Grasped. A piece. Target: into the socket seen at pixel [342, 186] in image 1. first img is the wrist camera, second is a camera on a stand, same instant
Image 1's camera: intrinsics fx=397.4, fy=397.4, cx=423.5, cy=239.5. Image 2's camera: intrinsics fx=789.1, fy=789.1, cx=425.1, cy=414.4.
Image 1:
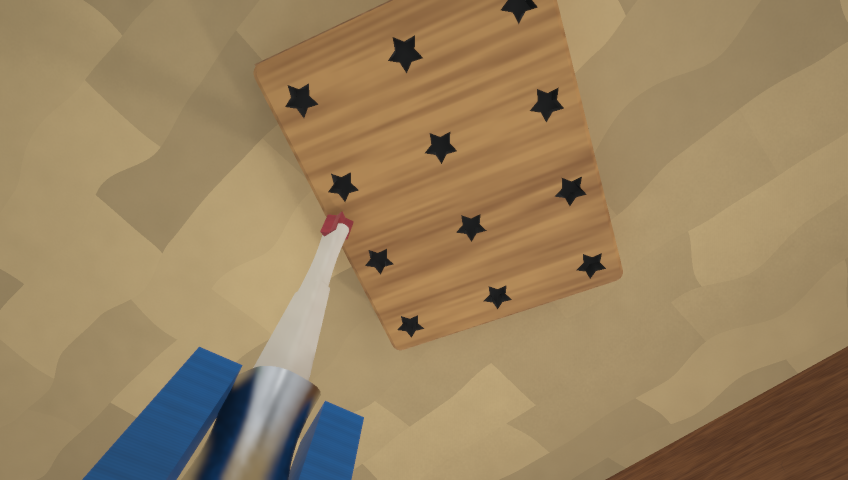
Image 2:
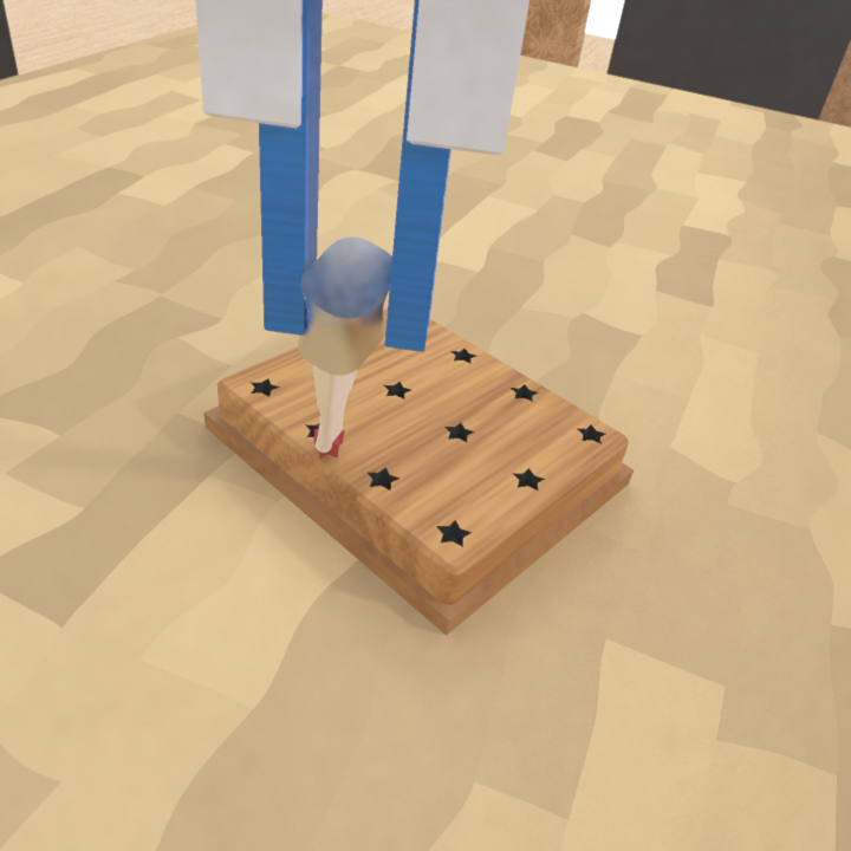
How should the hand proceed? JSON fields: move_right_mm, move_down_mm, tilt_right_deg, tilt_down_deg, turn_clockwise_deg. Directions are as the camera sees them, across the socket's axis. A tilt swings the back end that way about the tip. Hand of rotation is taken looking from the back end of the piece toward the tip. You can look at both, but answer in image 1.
{"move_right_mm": 1.2, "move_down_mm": -11.9, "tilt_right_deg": 5, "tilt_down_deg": -21, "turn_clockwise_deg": 15}
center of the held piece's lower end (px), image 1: (340, 220)
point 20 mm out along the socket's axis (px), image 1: (329, 202)
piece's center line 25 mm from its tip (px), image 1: (319, 272)
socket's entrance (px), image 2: (319, 430)
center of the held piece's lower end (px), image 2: (328, 447)
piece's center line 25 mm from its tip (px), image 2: (333, 409)
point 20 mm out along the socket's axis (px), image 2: (321, 382)
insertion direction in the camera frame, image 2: [-0.11, 0.78, 0.62]
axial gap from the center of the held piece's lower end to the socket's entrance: 2.6 mm
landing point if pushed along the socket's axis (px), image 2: (327, 453)
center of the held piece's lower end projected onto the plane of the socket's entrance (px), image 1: (342, 218)
